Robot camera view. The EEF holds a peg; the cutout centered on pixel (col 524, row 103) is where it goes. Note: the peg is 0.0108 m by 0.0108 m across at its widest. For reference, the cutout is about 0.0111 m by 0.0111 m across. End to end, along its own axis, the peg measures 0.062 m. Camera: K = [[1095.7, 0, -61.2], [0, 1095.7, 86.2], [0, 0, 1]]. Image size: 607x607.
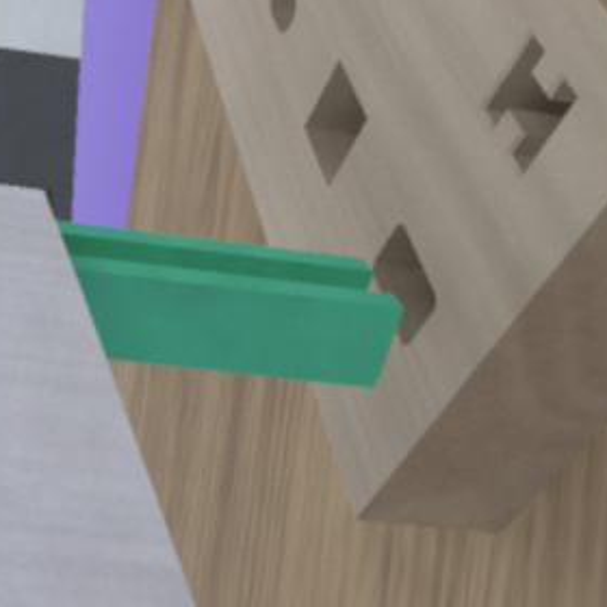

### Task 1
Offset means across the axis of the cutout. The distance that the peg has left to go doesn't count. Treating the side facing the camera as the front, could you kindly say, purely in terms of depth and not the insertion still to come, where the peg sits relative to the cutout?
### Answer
Behind it
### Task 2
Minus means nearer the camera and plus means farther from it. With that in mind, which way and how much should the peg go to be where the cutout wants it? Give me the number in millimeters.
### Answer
-9 mm
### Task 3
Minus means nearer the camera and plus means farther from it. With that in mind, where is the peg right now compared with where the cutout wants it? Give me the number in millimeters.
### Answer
+9 mm
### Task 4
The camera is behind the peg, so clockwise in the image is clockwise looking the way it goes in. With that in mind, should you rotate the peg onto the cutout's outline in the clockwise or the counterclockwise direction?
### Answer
Rotate it in the clockwise direction.
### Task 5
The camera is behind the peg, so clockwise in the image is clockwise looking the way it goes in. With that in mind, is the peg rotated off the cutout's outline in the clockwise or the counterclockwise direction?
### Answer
It's rotated off in the counterclockwise direction.
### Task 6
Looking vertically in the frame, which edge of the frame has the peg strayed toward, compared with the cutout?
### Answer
The bottom edge
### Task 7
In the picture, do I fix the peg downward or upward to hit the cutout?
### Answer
Fix it upward in the picture.
